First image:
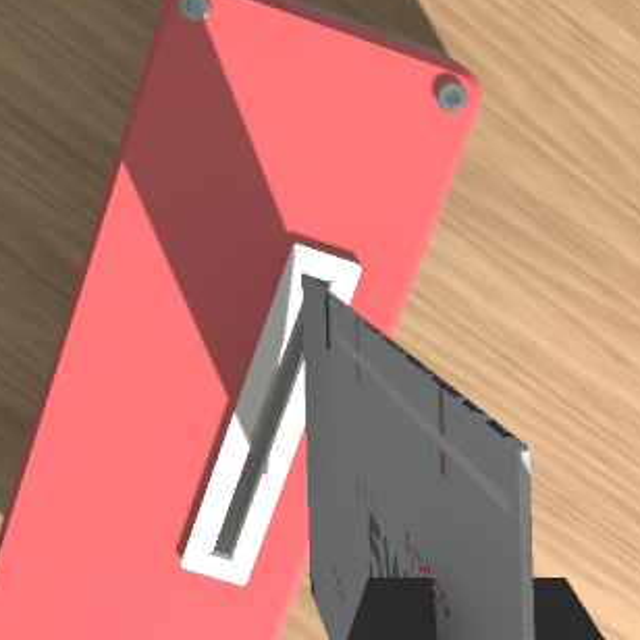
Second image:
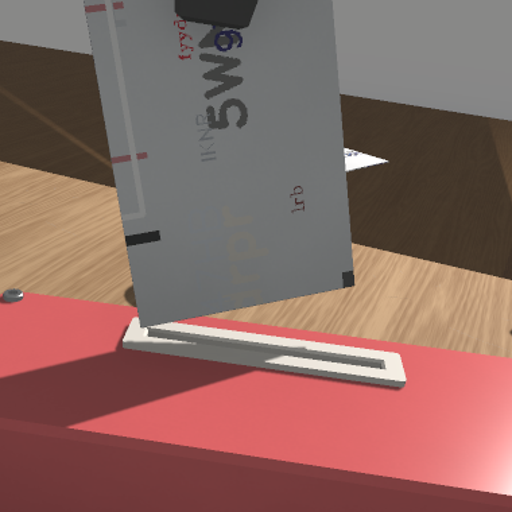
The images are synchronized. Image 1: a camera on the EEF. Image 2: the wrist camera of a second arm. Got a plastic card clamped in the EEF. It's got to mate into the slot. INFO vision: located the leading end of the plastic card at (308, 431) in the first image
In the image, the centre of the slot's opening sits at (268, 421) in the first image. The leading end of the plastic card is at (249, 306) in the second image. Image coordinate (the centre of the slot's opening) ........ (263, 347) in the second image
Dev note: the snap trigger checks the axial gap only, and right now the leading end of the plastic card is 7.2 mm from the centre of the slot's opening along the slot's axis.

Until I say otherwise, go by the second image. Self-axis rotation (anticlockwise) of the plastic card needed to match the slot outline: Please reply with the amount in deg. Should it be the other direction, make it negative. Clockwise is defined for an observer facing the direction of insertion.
-20
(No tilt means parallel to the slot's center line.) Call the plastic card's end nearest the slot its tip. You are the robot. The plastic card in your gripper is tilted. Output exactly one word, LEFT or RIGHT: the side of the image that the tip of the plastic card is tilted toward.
RIGHT
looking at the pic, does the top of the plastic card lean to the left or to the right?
left
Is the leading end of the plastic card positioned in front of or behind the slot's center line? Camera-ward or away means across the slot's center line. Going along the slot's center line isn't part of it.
behind
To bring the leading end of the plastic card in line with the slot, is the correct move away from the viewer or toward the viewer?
toward
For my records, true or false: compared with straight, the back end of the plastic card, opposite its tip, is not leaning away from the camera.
False
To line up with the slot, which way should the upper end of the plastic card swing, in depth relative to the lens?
Toward the lens
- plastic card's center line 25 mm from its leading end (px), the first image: (341, 489)
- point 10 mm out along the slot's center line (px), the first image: (262, 451)
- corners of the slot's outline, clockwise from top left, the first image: (311, 276), (328, 282), (228, 557), (212, 552)
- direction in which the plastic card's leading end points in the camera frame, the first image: [-0.28, 0.01, 0.96]
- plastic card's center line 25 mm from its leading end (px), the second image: (237, 203)
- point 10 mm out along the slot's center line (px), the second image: (268, 310)
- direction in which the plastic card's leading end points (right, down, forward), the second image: [0.15, 0.95, 0.28]
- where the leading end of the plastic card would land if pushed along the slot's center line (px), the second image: (246, 332)
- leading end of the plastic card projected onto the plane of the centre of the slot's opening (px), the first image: (310, 410)
